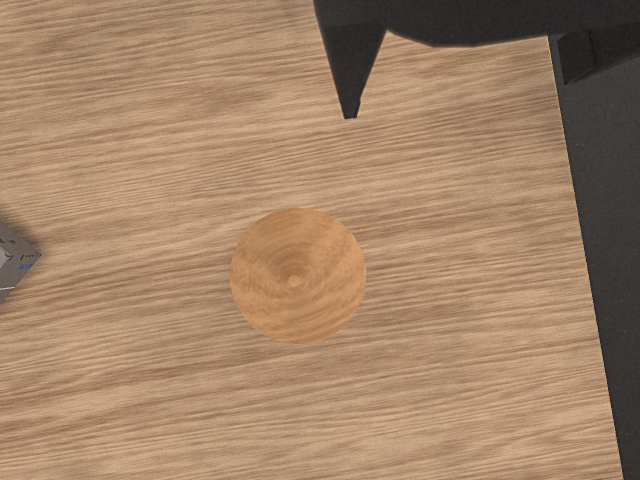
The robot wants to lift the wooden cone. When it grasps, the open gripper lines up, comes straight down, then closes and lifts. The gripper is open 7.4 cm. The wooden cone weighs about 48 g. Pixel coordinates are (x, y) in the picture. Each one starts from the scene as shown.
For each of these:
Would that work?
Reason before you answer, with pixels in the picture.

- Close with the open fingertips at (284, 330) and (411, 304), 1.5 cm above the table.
Way in: a finger hits the wooden cone at (280, 318).
Answer: No.

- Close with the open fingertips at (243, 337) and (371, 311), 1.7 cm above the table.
Way in: clear.
The fingers overlap it by 0.7 cm from their tips.
They meet a corner or a slope.
That's too steep for friction to hold.
Answer: No.
